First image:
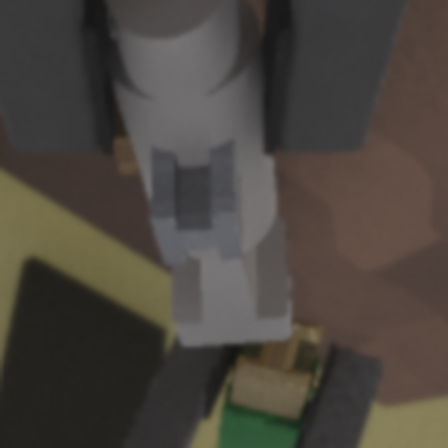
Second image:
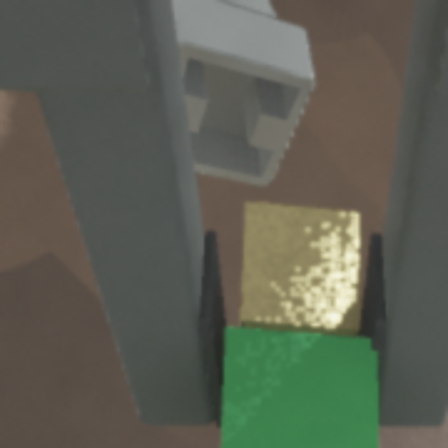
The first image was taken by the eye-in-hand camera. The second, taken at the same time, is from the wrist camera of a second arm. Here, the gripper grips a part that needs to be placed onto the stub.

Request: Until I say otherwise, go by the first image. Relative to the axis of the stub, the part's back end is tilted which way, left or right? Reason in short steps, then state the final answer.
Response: Leading end at [234, 294]
50 mm back along its center line: [195, 111]
If it were straight, that would be at [251, 123]
The difference has a component of 57.2 px left
At about 7.62 px/mm, that's 57.2 / 7.62 = 7.5 mm
Its back end leans asin(7.5 / 50) = 9° that way, so its leading end points right
=> Left

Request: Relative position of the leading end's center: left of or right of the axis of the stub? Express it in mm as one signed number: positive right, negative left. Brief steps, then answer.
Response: Leading end at [234, 294], stub at [280, 345]
Gap along the axis ≈ 18.2 mm
Pushed straight on, it lands at [230, 334]
Its miss has a component of 51.0 px left
Scale that way ≈ 4.91 px/mm
Offset = 51.0 / 4.91 = 10.4 mm
=> -10.4

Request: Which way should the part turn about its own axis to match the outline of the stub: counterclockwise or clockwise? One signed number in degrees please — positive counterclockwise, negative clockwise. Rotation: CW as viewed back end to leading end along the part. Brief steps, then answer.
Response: Across its leading end, its midline runs from [180, 298] to [289, 290]
Matched to the stub, that would run from [182, 285] to [288, 303]
So it's rolled about 16° counterclockwise
=> -16

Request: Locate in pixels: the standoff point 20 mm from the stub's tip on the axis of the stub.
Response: [290, 302]

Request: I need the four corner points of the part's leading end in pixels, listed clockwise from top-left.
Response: [180, 251], [286, 243], [292, 340], [180, 347]

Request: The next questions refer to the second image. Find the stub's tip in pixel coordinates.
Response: [296, 236]

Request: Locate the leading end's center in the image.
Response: [229, 123]

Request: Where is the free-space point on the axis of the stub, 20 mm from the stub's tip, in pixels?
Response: [298, 123]

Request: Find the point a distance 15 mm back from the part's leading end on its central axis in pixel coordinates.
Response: [217, 43]

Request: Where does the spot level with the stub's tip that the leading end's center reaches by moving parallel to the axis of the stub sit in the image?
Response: [224, 227]
